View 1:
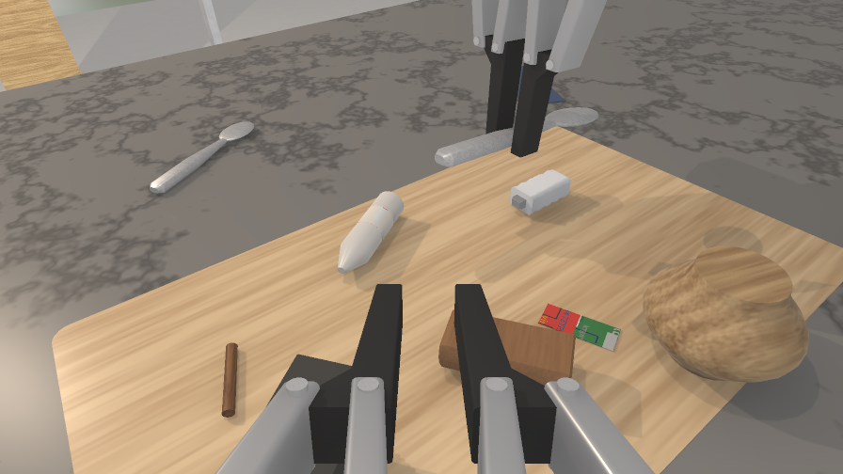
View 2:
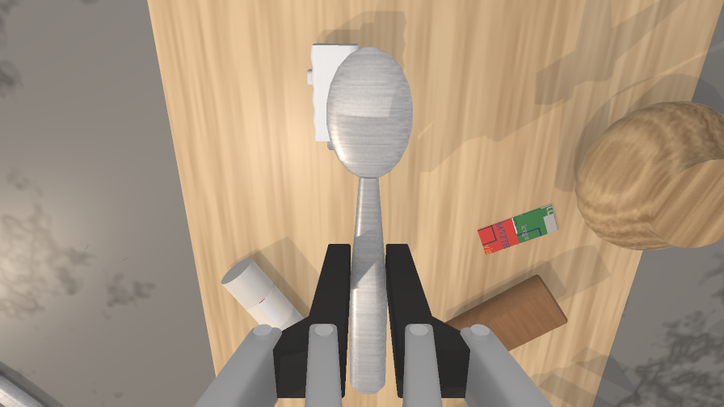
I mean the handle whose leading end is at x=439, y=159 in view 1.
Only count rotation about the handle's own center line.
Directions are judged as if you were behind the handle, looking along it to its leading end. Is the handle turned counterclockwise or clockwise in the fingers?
Clockwise
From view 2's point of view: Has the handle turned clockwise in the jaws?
Yes
